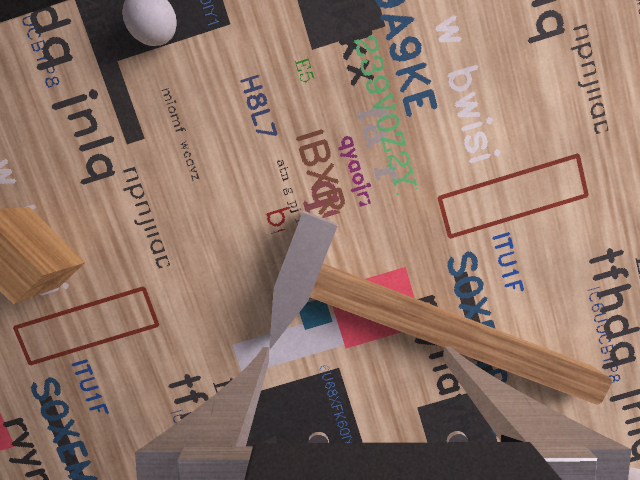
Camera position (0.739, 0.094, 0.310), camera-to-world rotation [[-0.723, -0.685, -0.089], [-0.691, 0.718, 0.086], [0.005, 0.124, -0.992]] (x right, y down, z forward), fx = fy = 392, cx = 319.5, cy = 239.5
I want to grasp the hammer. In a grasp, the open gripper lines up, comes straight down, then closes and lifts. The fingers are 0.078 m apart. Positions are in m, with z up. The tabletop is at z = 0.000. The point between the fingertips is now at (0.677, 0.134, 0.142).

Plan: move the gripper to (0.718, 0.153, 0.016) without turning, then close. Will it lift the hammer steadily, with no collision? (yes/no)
yes

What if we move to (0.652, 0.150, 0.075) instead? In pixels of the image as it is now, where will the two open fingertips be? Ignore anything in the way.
(294, 352) and (418, 351)

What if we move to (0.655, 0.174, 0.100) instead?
(259, 396) and (396, 395)
